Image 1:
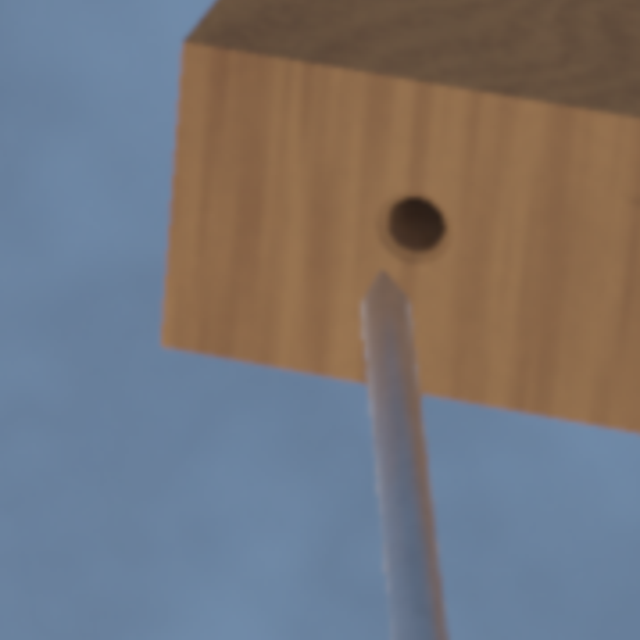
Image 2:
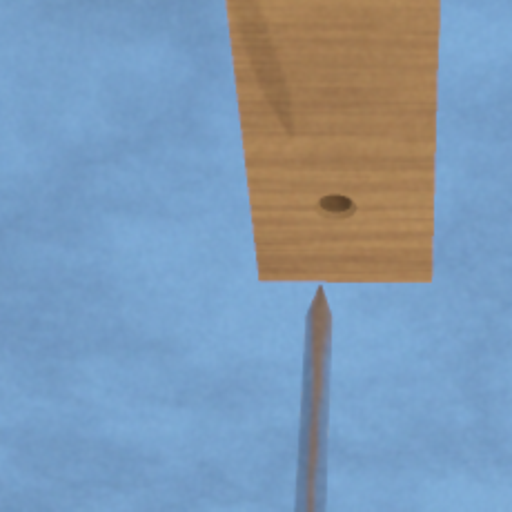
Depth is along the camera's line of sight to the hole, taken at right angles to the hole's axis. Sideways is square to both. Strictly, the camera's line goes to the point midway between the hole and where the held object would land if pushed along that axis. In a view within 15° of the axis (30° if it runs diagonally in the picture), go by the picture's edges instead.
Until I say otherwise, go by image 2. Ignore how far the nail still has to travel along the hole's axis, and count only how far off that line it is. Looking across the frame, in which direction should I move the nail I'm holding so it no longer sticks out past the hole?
To the right.

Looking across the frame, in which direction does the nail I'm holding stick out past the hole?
To the left.

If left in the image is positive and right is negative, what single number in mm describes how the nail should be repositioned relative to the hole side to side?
-1 mm

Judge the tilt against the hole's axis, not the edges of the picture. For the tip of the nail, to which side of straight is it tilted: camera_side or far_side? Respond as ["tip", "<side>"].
["tip", "far_side"]

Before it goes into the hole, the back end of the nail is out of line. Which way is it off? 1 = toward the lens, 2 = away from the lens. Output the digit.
1

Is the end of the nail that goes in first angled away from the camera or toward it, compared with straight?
away
